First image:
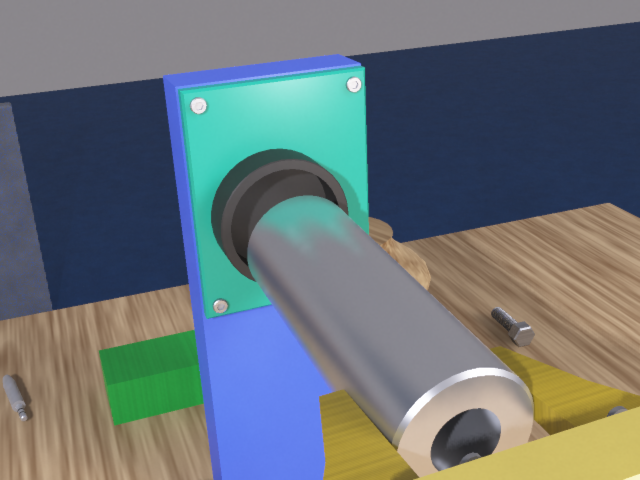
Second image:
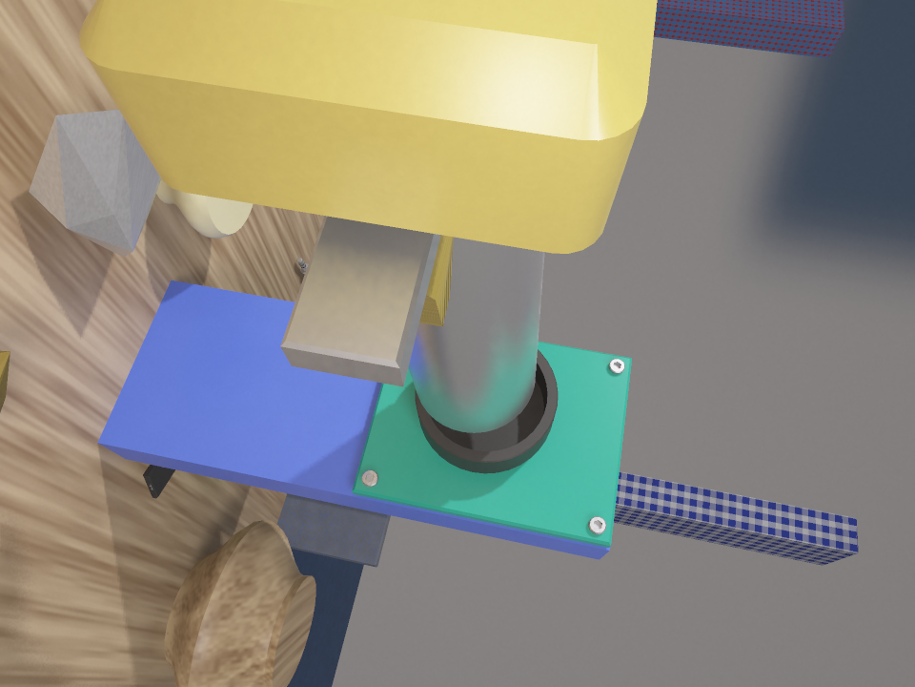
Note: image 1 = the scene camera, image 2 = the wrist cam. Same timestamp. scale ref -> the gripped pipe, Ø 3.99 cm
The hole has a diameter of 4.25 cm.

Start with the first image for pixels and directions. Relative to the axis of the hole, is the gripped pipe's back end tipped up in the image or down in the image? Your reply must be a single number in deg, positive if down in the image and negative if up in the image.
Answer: 3
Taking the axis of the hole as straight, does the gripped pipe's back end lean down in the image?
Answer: Yes
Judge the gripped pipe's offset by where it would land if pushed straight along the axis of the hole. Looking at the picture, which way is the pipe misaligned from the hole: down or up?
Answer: Down
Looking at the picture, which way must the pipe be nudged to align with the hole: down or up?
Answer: Up
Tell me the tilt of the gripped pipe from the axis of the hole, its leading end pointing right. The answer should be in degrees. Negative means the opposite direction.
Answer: 0
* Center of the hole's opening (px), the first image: x=286, y=224
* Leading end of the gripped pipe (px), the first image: x=300, y=247
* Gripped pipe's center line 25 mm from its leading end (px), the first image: x=326, y=278
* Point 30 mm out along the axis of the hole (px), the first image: x=315, y=254
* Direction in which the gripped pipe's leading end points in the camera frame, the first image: [-0.36, -0.40, 0.84]
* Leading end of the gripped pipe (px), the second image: x=474, y=375
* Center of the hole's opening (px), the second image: x=486, y=392
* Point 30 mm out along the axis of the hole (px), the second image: x=487, y=356
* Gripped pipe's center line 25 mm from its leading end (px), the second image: x=470, y=342
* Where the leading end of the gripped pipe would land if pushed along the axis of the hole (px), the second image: x=475, y=390
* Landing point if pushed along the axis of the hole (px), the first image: x=287, y=234
